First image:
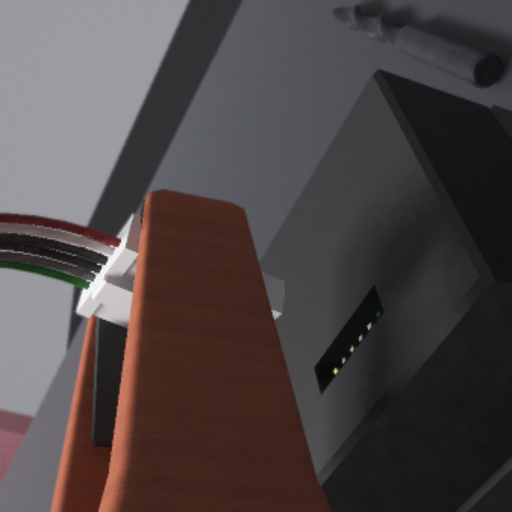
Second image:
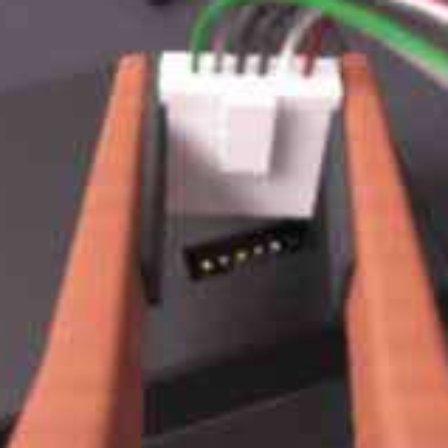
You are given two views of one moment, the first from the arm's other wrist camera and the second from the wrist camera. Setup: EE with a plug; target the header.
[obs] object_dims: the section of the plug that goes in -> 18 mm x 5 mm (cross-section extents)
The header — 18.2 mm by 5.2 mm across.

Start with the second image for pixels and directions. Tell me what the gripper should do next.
Tilt the plug's rear end 7 degrees toward the viewer, pivoting on its leading end. Turn it 17 degrees anticlockwise, as seen from its rear end. Shift the plug 1.9 mm to the right. Then guide it straight in.
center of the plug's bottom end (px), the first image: [252, 325]
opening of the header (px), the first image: [346, 341]
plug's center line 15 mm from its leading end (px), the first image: [156, 286]
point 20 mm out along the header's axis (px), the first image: [218, 307]
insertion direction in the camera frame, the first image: [0.94, 0.28, 0.21]
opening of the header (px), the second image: [250, 248]
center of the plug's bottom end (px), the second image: [238, 199]
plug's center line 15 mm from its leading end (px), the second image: [246, 121]
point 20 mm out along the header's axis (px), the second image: [255, 172]
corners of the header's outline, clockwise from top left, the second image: [181, 248], [306, 214], [319, 247], [191, 283]
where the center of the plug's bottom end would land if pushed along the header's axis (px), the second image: [236, 249]
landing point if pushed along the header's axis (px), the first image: [340, 348]

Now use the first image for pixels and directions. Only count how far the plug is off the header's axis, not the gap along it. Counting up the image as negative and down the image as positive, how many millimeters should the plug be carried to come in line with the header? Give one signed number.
-1.2 mm

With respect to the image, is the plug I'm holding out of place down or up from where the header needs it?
down
